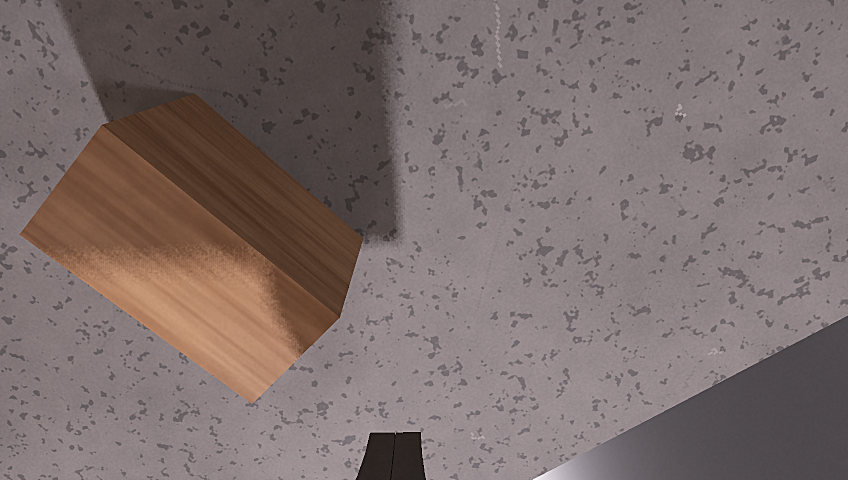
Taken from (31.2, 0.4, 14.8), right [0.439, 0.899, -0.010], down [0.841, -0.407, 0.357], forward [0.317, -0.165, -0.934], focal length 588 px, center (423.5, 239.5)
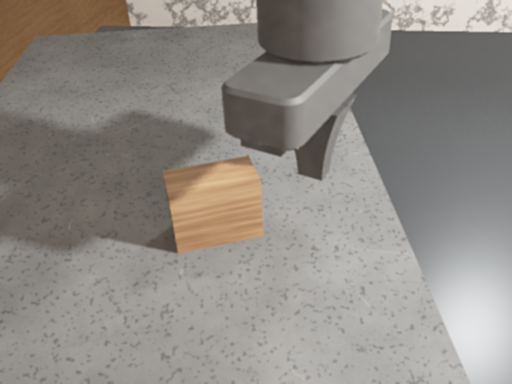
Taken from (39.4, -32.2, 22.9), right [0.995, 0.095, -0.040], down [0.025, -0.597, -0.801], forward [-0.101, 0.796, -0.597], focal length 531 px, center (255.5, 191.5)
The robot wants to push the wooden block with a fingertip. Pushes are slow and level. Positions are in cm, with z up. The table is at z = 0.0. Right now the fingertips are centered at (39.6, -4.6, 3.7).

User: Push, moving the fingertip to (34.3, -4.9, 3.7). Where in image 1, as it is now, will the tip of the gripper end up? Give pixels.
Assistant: (266, 280)

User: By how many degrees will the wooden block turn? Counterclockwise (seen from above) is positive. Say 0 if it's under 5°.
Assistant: 18
